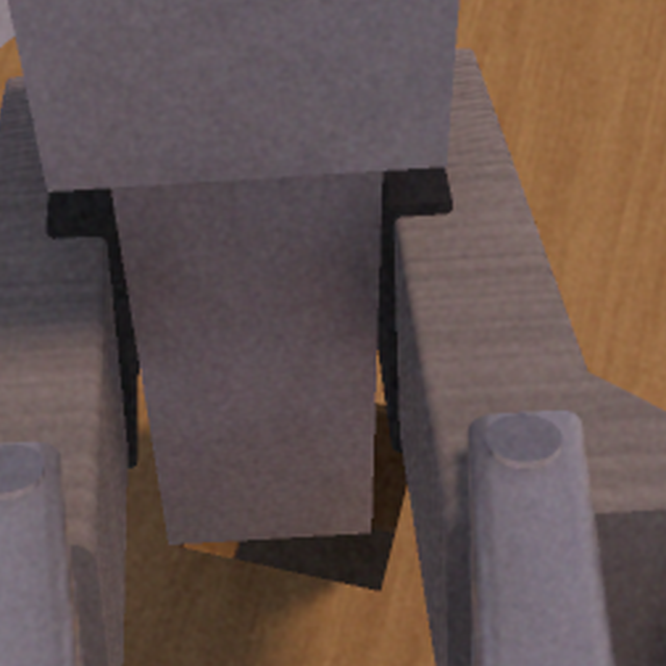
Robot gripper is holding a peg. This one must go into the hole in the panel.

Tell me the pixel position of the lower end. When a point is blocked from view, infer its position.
(264, 448)
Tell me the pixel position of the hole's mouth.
(304, 478)
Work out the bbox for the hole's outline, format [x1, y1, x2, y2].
[179, 374, 425, 591]
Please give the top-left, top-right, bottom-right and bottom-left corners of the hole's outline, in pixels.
(234, 374), (425, 413), (380, 591), (179, 546)
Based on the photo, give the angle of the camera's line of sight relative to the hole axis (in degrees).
29.3
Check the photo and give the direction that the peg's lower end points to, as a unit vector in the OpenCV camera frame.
[0.06, 0.57, 0.82]
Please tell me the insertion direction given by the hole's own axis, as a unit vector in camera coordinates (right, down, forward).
[0.09, 0.65, 0.75]
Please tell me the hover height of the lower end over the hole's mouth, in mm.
8.4
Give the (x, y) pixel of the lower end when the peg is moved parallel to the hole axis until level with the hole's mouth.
(269, 490)
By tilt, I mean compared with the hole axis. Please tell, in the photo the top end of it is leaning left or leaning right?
right
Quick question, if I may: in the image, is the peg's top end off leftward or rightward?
It is off 1.5° rightward.
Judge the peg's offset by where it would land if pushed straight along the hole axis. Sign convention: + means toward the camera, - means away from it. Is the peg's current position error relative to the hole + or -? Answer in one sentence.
The error is +.
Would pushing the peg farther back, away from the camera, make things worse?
No
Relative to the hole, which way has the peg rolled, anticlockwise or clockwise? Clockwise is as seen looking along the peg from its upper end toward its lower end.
Anticlockwise
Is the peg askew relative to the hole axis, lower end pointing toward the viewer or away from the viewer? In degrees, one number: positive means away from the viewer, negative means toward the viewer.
+5.9
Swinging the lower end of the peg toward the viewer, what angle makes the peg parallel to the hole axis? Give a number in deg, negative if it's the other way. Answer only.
+5.9
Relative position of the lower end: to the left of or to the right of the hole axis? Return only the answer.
Left
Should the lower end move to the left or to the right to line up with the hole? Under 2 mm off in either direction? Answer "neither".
Right
